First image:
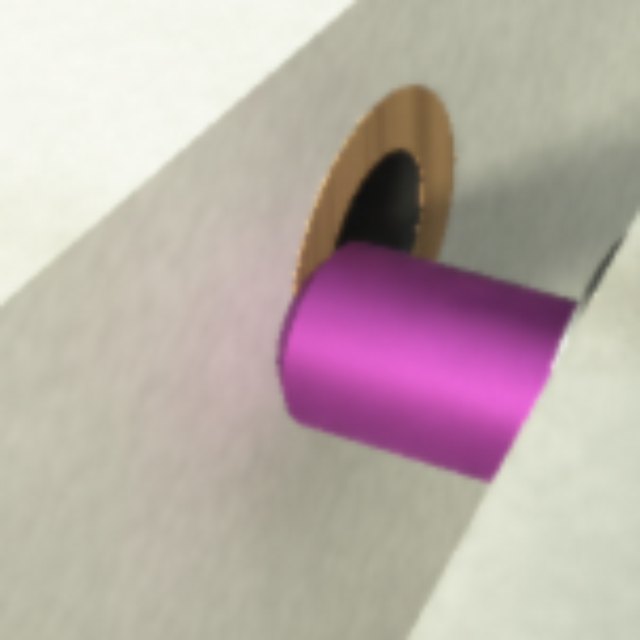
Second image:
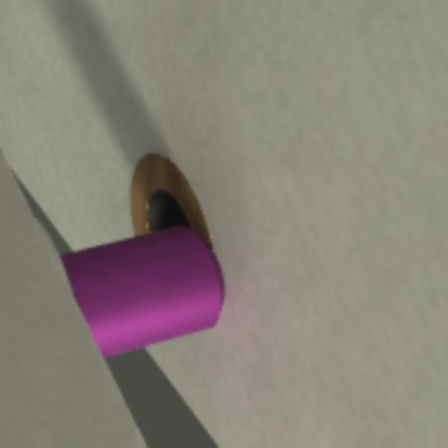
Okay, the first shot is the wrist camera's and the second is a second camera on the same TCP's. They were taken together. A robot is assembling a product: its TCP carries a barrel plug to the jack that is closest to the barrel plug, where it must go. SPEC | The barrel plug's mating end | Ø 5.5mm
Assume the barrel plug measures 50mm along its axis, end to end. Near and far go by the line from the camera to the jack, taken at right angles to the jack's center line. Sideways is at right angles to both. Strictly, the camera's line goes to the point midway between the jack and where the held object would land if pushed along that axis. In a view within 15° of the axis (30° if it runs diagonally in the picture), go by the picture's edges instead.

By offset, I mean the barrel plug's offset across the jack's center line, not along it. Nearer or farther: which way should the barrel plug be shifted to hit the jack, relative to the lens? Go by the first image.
Farther
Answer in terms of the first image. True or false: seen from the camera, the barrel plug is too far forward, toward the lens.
True
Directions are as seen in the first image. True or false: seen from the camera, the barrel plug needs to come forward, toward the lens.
False
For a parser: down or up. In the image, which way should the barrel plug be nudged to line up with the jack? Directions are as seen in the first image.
up
